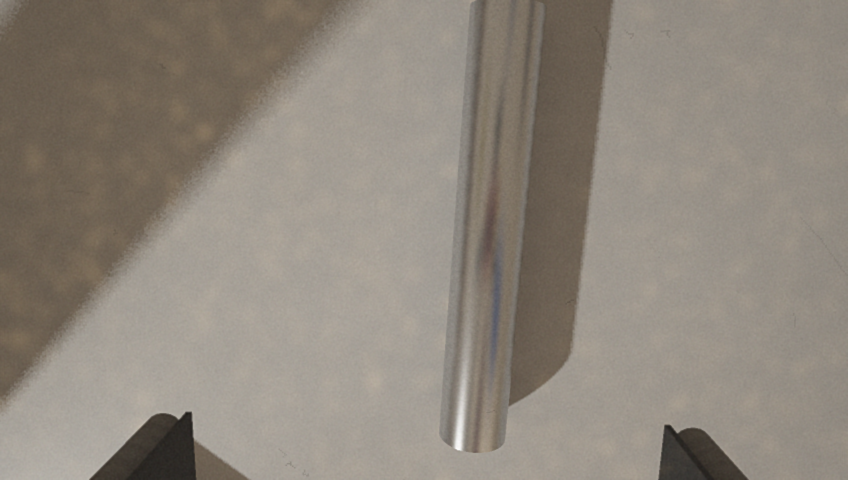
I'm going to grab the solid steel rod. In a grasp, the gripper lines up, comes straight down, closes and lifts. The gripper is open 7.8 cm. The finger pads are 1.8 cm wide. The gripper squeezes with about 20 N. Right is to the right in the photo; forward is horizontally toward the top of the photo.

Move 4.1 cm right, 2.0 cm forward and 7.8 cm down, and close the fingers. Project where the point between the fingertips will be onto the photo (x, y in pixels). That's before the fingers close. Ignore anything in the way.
(568, 253)

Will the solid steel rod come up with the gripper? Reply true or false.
true

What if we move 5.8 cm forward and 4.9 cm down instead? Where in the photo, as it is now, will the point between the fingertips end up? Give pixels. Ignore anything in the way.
(428, 119)

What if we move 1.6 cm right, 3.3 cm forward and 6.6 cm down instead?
(488, 214)
